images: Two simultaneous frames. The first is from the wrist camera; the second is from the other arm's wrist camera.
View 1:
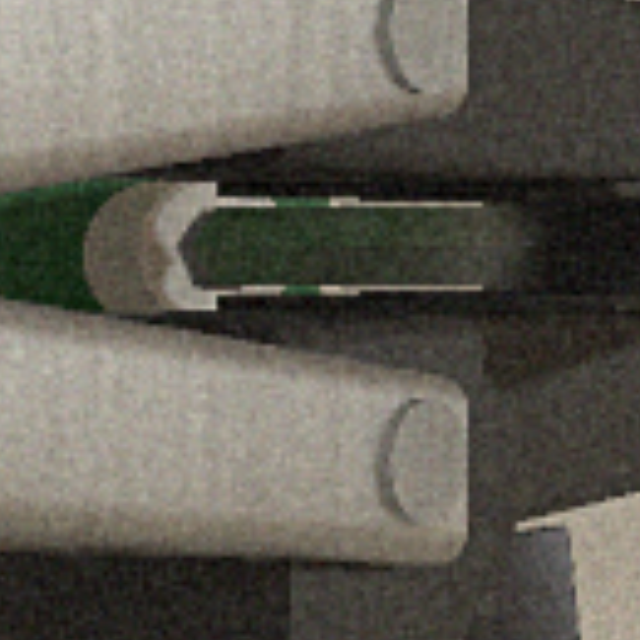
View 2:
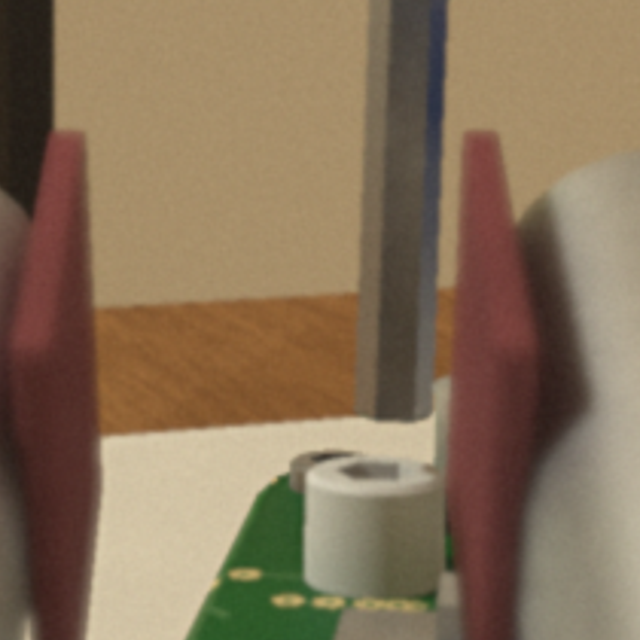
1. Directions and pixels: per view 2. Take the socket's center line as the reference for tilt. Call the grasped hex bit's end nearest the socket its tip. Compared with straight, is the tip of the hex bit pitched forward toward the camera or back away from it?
The tip is pitched forward toward the camera.

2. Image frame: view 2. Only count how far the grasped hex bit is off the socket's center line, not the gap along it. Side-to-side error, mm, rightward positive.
1 mm

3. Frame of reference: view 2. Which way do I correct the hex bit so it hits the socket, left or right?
left
